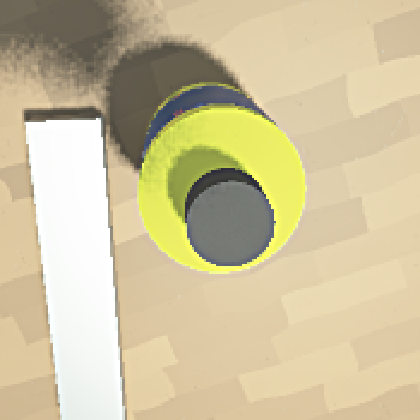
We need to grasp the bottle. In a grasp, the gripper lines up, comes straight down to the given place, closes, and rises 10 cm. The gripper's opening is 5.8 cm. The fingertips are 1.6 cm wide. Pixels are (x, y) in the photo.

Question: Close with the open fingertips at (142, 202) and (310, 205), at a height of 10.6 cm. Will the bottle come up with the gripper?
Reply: Yes.
